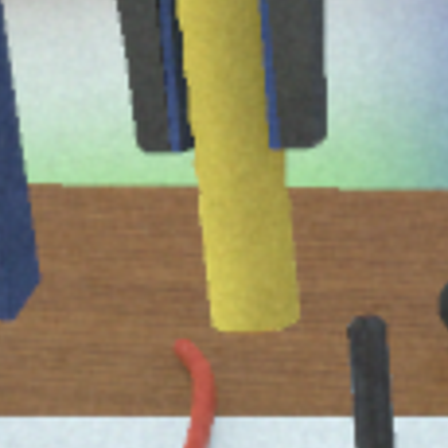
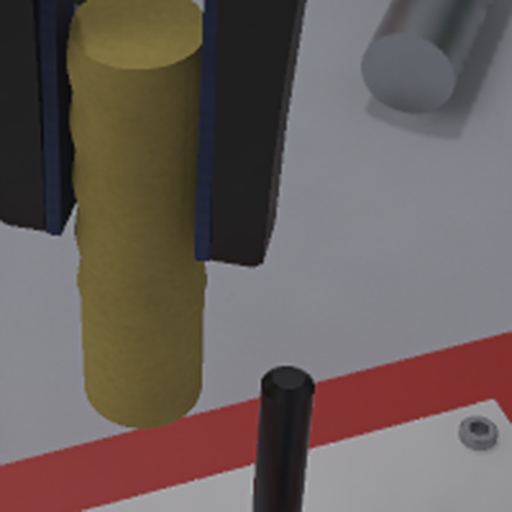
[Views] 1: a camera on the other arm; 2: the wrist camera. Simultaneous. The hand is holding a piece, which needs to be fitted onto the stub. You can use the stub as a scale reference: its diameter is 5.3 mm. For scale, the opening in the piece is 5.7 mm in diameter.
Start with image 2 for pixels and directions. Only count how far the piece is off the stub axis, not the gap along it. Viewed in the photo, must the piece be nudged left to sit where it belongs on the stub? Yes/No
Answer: No
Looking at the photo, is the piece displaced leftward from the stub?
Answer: Yes
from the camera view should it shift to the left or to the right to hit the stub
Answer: to the right
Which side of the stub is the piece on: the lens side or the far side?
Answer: the lens side
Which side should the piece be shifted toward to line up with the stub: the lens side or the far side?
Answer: the far side
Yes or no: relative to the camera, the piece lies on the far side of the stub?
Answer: No
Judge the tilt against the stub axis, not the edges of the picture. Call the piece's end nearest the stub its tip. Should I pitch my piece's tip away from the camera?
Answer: No.
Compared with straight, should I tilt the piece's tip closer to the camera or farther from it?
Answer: Closer to the camera.
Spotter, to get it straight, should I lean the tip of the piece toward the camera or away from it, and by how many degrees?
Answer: Toward the camera, 3°
